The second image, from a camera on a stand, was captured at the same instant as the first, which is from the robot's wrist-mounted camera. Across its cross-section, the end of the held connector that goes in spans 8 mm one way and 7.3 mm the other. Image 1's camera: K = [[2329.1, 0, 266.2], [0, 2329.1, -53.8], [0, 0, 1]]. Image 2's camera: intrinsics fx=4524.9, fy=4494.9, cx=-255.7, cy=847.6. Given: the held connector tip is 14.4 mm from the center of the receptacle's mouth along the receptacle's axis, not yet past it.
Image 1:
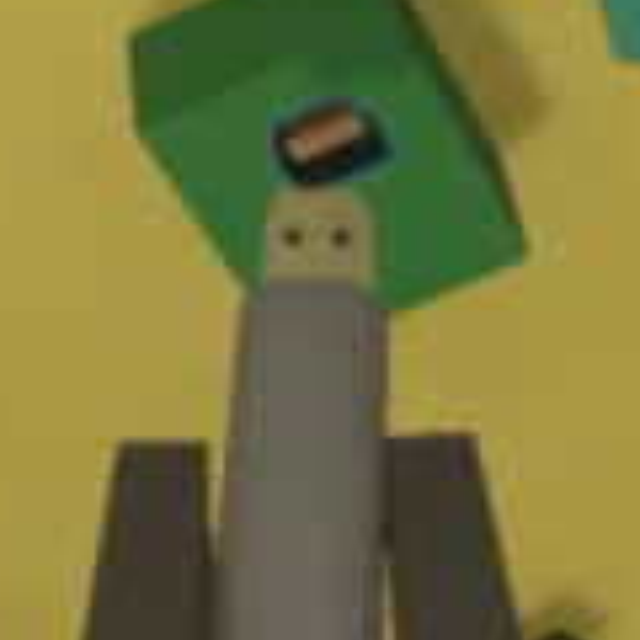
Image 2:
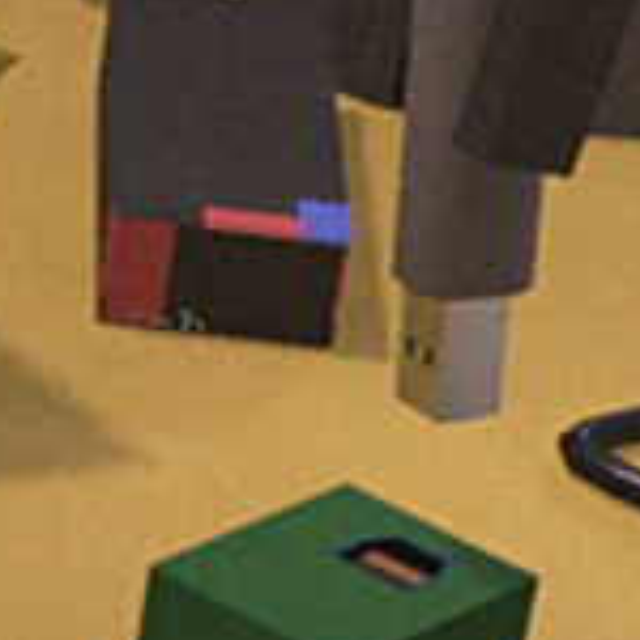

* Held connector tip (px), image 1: (320, 223)
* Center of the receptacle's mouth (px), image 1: (327, 143)
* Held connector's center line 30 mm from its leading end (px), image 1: (303, 530)
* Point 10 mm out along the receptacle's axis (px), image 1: (343, 222)
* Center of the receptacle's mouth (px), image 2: (396, 561)
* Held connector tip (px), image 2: (450, 408)
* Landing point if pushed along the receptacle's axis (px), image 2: (422, 545)
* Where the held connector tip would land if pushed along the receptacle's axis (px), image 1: (298, 107)
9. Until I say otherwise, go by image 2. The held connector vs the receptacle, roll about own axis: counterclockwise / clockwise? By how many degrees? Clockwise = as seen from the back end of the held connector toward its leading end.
Clockwise, 25.0°
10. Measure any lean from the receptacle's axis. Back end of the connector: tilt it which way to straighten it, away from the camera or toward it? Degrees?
Toward the camera, 7.2°
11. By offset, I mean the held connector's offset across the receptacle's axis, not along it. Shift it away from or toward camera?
Toward
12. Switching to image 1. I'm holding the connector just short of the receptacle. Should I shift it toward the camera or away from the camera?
I should shift it away from the camera.
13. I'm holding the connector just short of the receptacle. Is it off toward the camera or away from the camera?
It's off toward the camera.
